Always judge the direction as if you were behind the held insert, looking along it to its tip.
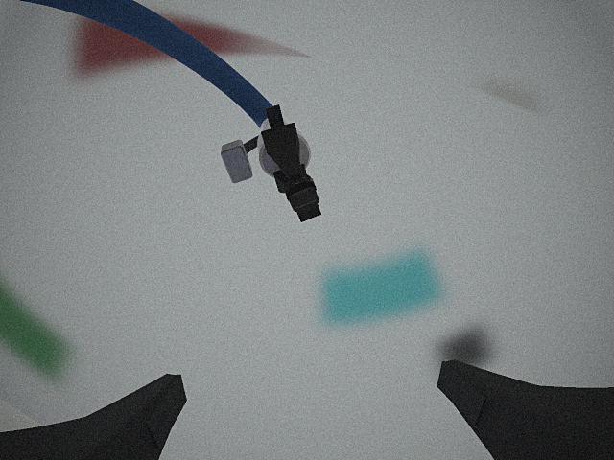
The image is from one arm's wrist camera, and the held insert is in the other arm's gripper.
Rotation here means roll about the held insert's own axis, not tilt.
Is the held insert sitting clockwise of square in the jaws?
yes
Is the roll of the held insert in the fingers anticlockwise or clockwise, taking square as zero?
clockwise
